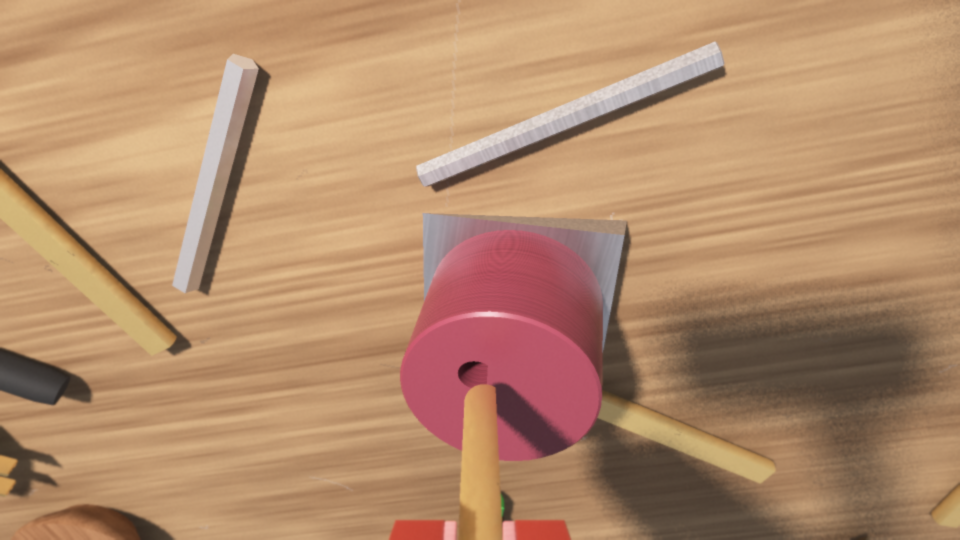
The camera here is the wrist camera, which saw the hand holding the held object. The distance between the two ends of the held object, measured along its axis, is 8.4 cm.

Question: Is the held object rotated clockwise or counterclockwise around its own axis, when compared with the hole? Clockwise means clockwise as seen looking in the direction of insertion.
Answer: Counterclockwise
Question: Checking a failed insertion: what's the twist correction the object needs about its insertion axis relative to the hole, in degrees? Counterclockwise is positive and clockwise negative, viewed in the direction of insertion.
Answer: -3°
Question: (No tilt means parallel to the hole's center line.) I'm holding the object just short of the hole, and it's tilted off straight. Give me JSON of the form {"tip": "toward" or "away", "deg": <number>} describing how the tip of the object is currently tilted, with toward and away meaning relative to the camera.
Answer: {"tip": "away", "deg": 19}
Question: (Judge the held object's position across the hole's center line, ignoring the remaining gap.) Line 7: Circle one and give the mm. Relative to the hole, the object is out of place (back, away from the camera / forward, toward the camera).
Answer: Forward, toward the camera, 2 mm
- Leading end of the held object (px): (484, 402)
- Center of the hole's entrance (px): (476, 375)
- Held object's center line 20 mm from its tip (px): (484, 446)
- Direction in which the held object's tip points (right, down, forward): [0.00, -0.29, 0.96]
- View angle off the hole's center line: 44°
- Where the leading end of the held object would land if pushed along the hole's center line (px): (490, 373)
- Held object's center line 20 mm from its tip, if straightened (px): (470, 468)
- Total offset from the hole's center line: 4 mm
